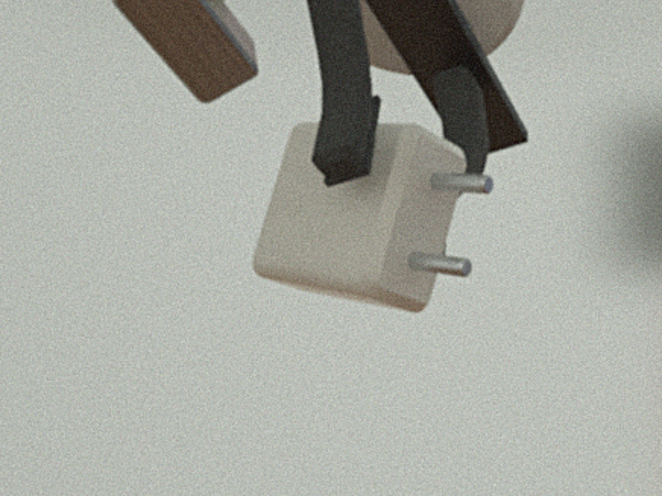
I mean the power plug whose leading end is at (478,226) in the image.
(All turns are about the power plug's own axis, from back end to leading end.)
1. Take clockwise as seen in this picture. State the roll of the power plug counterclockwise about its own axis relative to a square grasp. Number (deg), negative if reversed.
21.6
